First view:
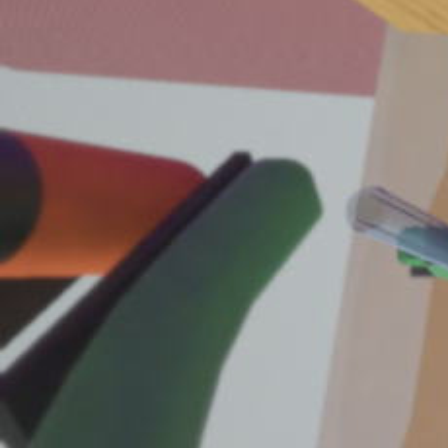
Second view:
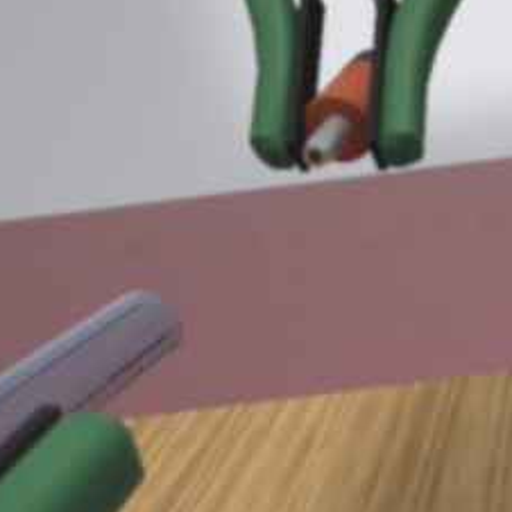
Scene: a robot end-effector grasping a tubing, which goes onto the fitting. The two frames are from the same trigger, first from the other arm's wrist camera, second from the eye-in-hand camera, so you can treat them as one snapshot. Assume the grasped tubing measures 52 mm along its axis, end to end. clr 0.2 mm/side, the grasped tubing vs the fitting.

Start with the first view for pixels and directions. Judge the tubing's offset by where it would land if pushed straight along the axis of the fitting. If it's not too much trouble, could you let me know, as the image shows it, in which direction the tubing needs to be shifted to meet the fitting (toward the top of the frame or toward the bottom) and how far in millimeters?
Toward the bottom of the frame, 4.2 mm

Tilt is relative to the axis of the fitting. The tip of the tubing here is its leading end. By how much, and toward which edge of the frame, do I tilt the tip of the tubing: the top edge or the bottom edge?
10° toward the bottom edge

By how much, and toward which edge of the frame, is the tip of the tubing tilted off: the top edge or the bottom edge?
10° toward the top edge

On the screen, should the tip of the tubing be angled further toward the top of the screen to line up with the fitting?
No

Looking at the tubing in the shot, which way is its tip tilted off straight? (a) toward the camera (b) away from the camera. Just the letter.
b

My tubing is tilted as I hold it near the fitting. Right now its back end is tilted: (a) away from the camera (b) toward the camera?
b

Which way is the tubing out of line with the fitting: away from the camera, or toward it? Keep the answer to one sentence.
It is out of line away from the camera.

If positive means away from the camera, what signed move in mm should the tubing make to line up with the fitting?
-9.9 mm
